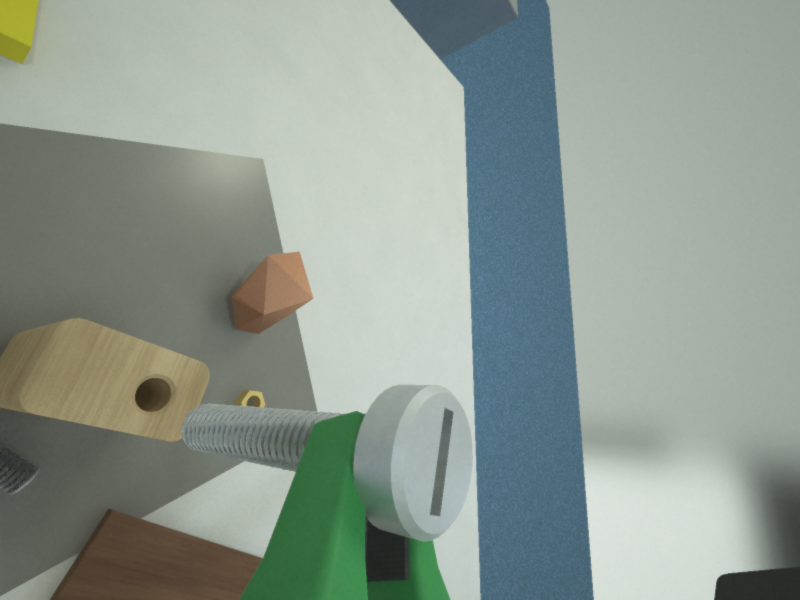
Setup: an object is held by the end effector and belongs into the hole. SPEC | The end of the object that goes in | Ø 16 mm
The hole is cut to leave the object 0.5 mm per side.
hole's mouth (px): (155, 394)
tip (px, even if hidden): (203, 426)
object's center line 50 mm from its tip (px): (298, 440)
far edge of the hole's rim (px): (172, 396)
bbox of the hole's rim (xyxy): [136, 377, 172, 412]
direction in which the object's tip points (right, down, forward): [-0.80, 0.10, 0.59]
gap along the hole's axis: 83.4 mm
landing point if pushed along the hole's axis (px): (111, 414)
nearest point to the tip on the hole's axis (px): (252, 400)
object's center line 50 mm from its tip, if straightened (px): (298, 440)
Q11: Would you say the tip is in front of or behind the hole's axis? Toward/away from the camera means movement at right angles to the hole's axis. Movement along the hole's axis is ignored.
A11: in front
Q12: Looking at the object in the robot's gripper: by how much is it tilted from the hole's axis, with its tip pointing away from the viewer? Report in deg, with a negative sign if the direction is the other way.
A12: 0
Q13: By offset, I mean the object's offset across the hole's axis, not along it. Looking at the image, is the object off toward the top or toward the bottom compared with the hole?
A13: It's off toward the bottom of the image.
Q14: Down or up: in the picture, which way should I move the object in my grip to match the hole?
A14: up
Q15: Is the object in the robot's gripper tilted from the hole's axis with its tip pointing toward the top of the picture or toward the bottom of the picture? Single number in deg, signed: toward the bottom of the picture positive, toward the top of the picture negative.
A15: 0
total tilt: 0 degrees
